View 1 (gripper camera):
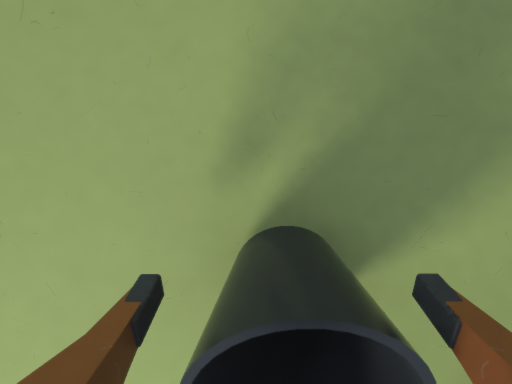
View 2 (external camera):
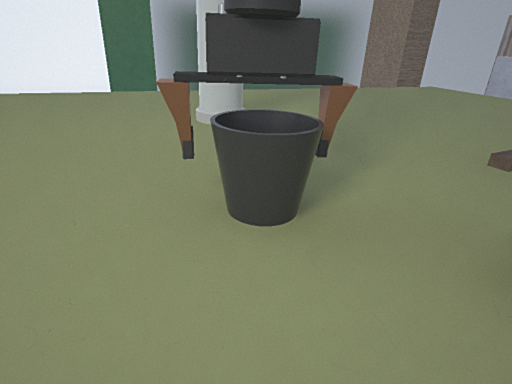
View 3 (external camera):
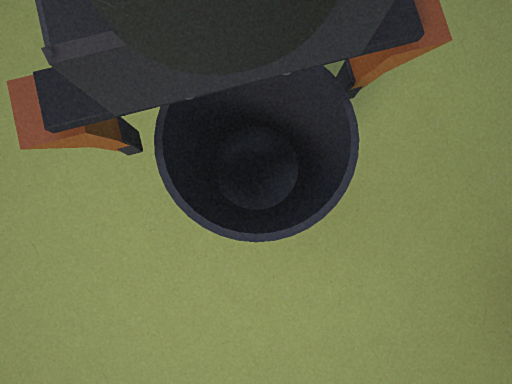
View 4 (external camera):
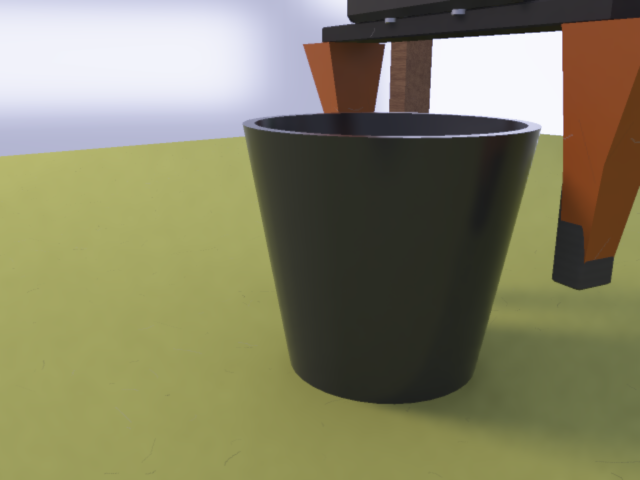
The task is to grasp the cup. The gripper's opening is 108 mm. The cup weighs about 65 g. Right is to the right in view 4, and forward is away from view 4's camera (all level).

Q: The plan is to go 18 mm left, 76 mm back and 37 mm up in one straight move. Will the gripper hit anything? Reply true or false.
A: true
